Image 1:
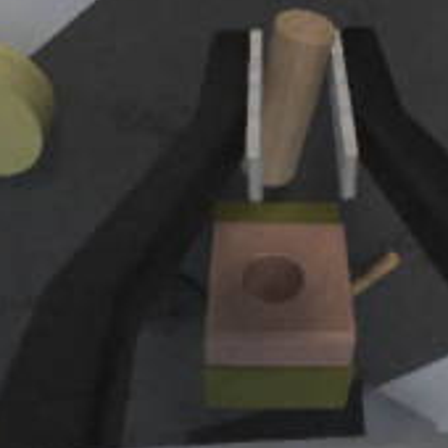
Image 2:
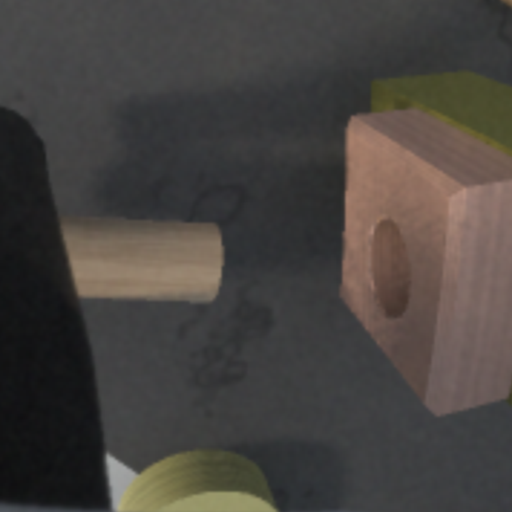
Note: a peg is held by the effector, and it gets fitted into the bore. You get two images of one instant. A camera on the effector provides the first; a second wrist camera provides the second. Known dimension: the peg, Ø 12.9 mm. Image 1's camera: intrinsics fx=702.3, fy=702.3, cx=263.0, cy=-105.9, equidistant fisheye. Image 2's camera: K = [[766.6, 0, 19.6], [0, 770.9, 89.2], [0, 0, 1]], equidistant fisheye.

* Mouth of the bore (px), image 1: (273, 277)
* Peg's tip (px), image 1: (267, 166)
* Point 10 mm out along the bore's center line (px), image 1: (274, 252)
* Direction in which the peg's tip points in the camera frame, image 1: [-0.19, 0.91, 0.37]
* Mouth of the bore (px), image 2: (387, 268)
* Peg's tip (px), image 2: (211, 262)
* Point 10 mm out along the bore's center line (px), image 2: (327, 278)
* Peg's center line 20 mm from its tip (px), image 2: (90, 257)
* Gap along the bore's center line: 24.6 mm
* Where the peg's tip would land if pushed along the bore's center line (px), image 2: (351, 243)
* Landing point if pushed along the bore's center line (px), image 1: (265, 232)

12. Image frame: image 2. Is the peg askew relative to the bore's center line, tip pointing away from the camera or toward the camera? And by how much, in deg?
Away, 4.3°

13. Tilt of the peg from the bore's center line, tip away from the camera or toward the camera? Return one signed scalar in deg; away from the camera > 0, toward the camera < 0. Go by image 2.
4.3

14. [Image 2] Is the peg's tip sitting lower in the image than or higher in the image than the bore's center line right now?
Higher

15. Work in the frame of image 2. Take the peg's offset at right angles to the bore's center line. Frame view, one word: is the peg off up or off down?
up

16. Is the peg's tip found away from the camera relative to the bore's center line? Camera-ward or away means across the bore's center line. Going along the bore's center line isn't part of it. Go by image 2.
Yes

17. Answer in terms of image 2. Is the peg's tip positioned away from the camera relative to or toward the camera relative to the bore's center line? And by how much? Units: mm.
Away, 14.2 mm

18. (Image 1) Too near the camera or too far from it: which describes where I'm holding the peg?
Too far from it.
